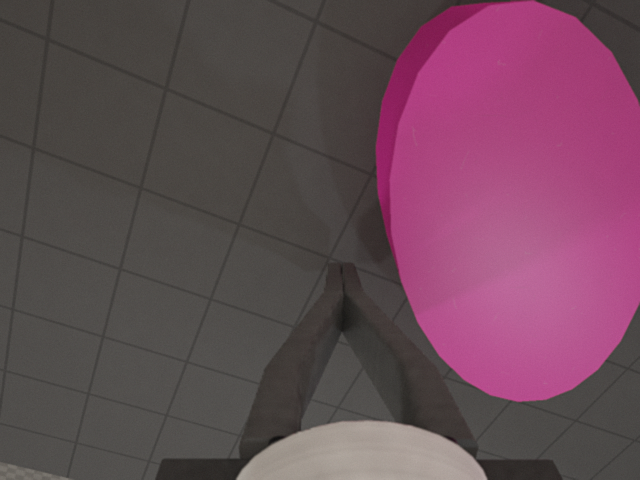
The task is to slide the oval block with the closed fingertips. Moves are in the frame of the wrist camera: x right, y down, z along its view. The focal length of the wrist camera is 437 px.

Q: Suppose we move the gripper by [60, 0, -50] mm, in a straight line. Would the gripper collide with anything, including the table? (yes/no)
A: yes

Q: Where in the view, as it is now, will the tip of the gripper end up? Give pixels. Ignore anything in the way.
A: [559, 302]

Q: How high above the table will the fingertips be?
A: 59 mm

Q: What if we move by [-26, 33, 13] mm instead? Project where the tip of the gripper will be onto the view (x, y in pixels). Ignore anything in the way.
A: [278, 358]
